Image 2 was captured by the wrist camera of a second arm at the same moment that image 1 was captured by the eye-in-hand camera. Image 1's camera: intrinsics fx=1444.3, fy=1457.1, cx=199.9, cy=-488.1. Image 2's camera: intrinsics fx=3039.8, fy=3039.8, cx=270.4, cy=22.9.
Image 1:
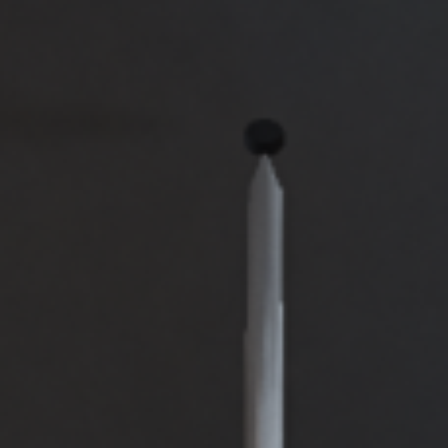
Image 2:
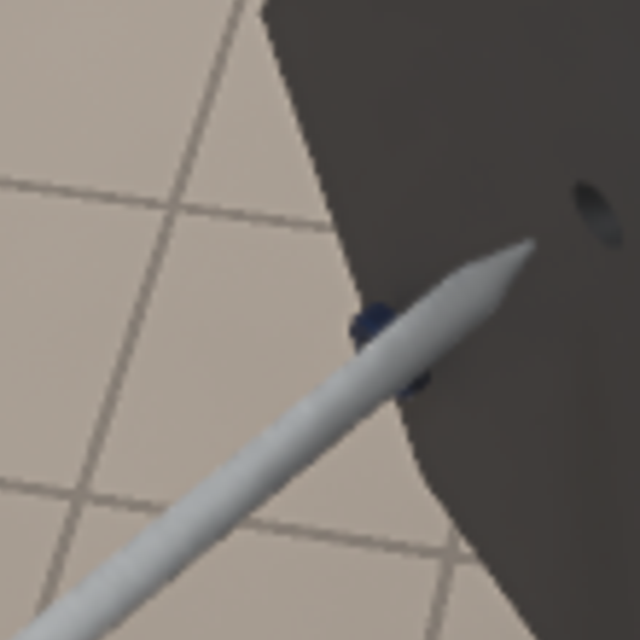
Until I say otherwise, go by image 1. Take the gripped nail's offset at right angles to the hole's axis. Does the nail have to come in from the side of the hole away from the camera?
No

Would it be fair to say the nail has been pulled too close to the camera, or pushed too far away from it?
pulled

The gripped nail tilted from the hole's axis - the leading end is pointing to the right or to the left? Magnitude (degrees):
1° right

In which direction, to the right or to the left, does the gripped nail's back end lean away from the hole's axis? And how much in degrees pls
1° left

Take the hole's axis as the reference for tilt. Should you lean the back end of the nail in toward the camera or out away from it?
toward

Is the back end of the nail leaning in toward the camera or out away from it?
away
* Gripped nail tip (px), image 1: [264, 156]
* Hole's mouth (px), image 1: [264, 137]
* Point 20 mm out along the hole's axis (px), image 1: [268, 282]
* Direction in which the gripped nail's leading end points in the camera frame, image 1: [0.04, -0.32, 0.95]
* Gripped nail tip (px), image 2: [533, 243]
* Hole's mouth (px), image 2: [598, 215]
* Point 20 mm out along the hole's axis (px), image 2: [307, 401]
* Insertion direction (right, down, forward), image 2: [0.81, -0.47, 0.35]
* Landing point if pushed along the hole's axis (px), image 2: [589, 207]
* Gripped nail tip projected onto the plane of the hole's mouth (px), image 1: [263, 130]
